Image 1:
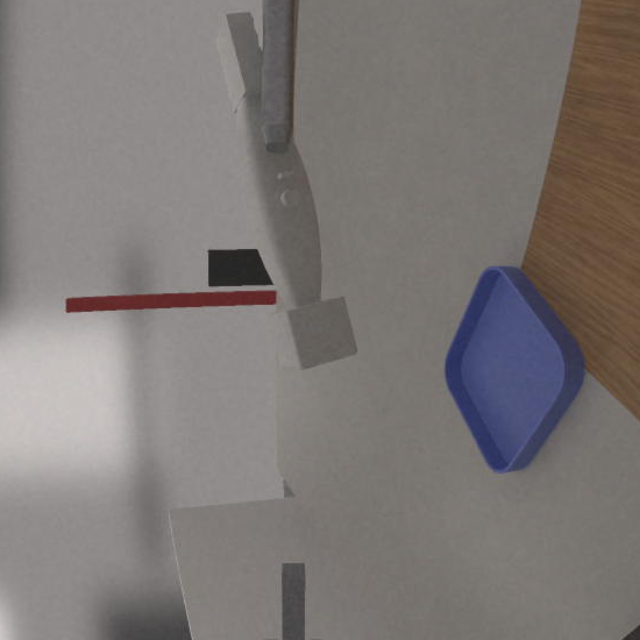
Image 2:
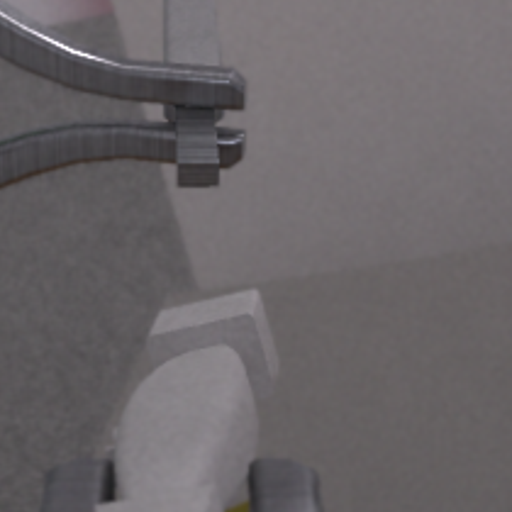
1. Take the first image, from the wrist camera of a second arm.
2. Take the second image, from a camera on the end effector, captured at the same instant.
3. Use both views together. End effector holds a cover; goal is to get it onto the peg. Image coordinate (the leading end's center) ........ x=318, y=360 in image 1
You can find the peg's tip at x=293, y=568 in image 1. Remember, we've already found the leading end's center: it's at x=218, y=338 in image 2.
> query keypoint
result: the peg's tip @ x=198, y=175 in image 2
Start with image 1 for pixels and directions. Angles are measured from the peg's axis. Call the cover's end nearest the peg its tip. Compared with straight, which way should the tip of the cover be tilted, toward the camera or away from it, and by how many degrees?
Toward the camera, 9°

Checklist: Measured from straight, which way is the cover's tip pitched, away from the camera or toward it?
The tip is pitched 9° away from the camera.

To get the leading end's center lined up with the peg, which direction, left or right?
Left

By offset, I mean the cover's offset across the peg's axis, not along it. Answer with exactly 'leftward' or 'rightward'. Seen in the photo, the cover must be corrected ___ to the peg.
leftward

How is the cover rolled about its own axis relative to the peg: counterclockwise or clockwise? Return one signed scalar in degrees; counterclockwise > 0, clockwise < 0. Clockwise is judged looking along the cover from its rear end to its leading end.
17

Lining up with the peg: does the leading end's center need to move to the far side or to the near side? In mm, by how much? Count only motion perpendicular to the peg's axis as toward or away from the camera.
Near side, 1.6 mm

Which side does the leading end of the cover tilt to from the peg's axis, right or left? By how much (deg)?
Right, 14°

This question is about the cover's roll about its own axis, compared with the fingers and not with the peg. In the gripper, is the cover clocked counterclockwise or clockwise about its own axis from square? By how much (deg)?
Counterclockwise, 16°
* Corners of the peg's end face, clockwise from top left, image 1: x=282, y=563, x=304, y=563, x=305, y=574, x=281, y=574
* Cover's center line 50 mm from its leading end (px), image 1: x=242, y=63
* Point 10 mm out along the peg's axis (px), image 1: x=293, y=508
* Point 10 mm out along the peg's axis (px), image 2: x=199, y=210
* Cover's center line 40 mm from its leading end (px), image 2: x=167, y=501
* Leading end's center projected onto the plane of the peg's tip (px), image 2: x=209, y=199
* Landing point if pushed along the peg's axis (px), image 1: x=316, y=565

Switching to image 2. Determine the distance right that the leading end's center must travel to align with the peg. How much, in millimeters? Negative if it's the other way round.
-1.3

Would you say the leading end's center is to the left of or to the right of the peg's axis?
Right
